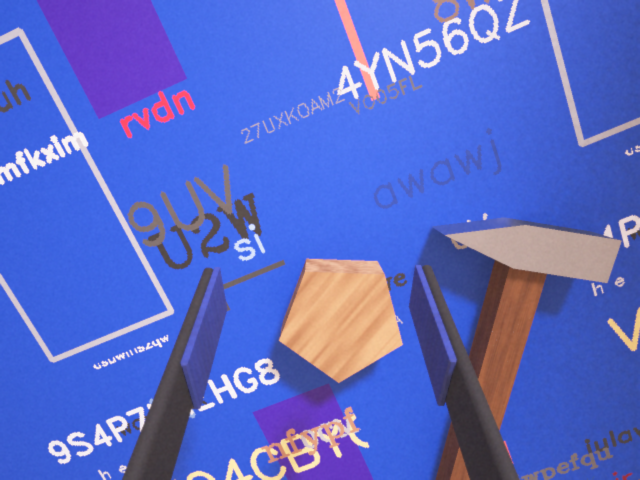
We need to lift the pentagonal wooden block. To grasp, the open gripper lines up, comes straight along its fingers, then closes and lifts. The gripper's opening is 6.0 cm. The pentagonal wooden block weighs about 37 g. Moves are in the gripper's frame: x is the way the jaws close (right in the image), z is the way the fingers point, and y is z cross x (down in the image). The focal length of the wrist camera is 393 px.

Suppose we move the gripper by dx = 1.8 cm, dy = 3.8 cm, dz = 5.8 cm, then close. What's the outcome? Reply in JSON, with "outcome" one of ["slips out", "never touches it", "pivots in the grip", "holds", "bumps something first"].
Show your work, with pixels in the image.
Open fingertips: (293, 271) and (414, 269)
Their height above the table: 2.0 cm
Way in: clear.
The fingers overlap it by 0.7 cm from their tips.
Width at the pads: 4.4 cm
Once gripped, the pads press on it about 20° from head-on.
Weight: about 37 g
Center of mass: (340, 314)
The pads can hold that.
Answer: {"outcome": "holds"}

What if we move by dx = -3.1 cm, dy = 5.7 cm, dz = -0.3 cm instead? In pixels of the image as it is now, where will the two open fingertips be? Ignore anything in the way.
(163, 406) and (316, 404)

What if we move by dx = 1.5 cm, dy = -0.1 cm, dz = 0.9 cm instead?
(273, 267) and (450, 265)
